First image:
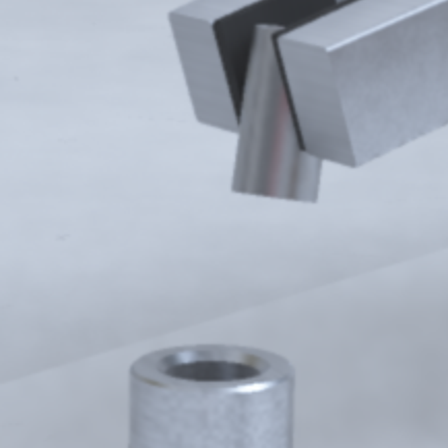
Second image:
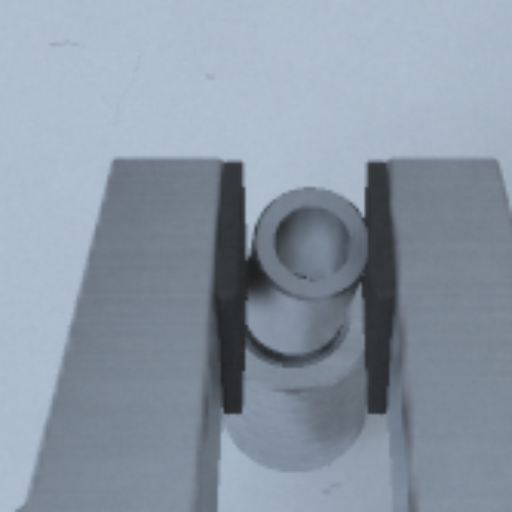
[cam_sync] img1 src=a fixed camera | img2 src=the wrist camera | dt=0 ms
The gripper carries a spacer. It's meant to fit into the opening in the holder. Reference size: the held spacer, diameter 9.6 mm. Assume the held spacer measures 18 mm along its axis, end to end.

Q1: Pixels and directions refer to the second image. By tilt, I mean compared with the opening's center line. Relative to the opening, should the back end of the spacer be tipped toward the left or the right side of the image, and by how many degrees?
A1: Toward the left side, 5 degrees
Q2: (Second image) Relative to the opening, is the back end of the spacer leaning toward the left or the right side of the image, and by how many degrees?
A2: Toward the right side, 5 degrees
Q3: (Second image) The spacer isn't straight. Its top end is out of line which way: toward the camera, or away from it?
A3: toward
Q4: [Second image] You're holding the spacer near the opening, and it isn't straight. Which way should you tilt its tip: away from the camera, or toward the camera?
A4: toward
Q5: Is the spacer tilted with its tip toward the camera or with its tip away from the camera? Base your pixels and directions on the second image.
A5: It's tilted 12° with its tip away from the camera.
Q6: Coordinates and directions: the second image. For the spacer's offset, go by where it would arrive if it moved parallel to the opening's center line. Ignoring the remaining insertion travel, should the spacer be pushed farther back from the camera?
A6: Yes.
